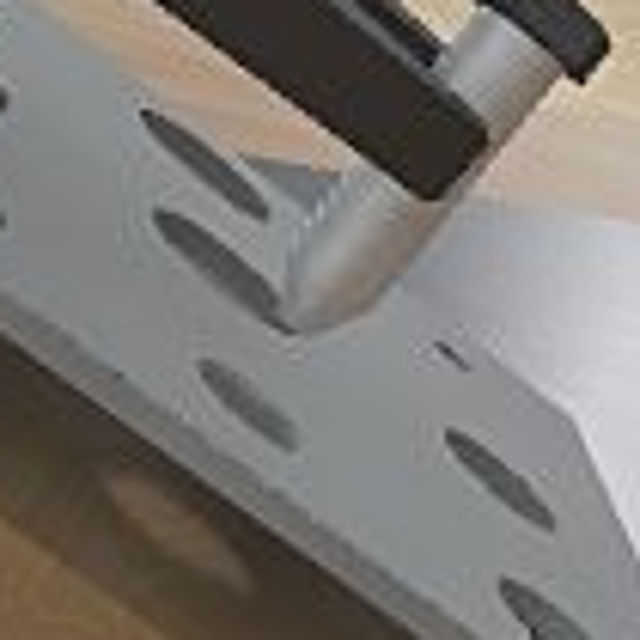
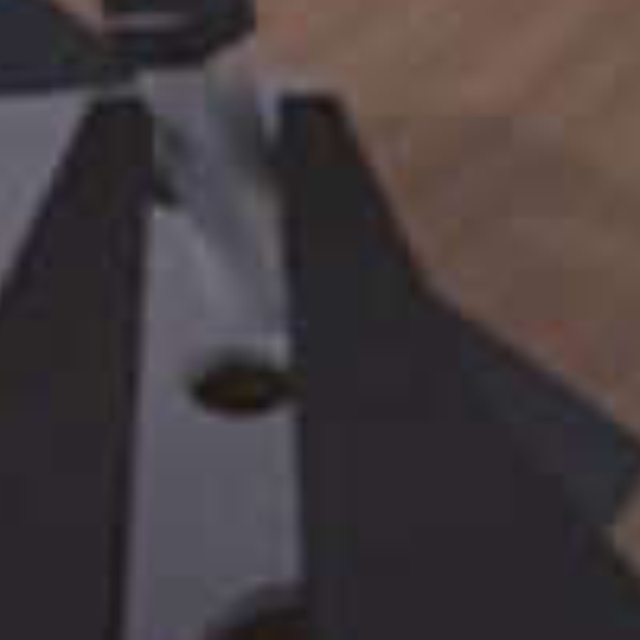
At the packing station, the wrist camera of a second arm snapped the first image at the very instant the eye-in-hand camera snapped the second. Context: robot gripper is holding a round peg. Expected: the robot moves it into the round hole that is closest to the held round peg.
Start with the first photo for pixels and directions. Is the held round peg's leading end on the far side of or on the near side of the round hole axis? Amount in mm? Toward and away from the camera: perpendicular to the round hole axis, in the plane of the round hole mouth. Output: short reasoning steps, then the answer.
The first photo: tip at (291, 327), round hole at (253, 406)
The second photo: tip at (271, 324), round hole at (244, 374)
Let g be the gap along the axis, d the offset away from the first photo's camera, and s the offset to the right in the first photo
s ≈ -2.5 mm
In the first photo it looks 8.9 mm out along the axis: 0.97 g + 0.24 d = 8.9
In the second photo it looks 3.3 mm across the axis (right is positive): -0.98 d + 0.18 s = 3.3
Solving: g = 10.1 mm, d = -3.8 mm
Answer: 3.8 mm to the near side
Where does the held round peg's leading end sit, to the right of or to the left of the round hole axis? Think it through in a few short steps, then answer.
Tip at (291, 327), round hole at (253, 406)
Gap along the axis ≈ 10.2 mm
Pushed straight in, it lands at (230, 398)
Its miss has a component of 23.2 px left
Scale that way ≈ 9.36 px/mm
Offset = 23.2 / 9.36 = 2.5 mm
Answer: Left
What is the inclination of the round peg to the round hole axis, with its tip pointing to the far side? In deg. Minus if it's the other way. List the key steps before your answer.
If it were straight, the round peg would be seen about 78° from end-on
It's seen about 88° from end-on
Its back end leans 88 - 78 = 10° to the far side, so its tip points to the near side
Answer: -10
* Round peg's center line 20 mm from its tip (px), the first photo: (409, 179)
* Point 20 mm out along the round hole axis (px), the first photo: (373, 268)
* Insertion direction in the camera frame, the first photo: [-0.65, 0.74, 0.20]
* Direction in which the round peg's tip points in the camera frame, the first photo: [-0.63, 0.78, 0.01]
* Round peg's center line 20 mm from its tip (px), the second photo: (229, 185)
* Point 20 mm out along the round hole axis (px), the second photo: (237, 241)
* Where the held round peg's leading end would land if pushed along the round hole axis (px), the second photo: (273, 389)
